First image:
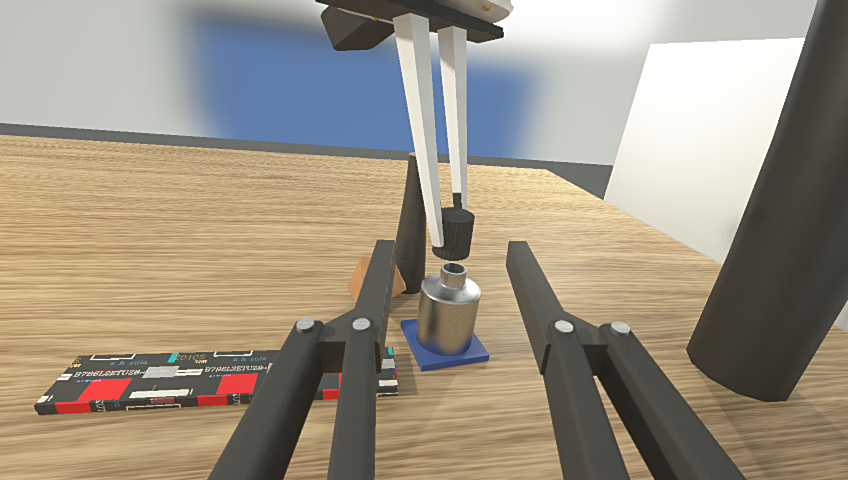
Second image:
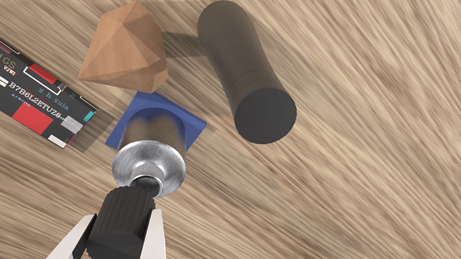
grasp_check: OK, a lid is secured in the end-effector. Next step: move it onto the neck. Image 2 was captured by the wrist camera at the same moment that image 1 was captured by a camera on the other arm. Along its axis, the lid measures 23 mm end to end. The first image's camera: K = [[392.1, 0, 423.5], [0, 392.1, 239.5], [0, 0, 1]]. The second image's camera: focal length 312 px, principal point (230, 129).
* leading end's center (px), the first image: (450, 251)
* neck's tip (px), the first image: (454, 268)
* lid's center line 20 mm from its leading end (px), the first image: (454, 220)
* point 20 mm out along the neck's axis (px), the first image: (459, 237)
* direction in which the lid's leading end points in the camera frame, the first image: [-0.08, 0.89, 0.44]
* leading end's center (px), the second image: (130, 205)
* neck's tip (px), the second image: (146, 188)
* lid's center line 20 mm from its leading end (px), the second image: (118, 242)
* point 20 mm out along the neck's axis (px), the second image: (140, 219)
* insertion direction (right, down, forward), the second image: [-0.12, -0.49, 0.87]
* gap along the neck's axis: 12 mm
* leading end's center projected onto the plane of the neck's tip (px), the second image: (134, 187)
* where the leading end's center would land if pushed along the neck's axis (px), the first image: (447, 270)
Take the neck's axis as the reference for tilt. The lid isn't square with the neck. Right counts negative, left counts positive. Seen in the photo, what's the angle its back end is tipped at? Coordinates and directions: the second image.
3°
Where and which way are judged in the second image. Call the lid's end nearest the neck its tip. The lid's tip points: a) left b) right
b
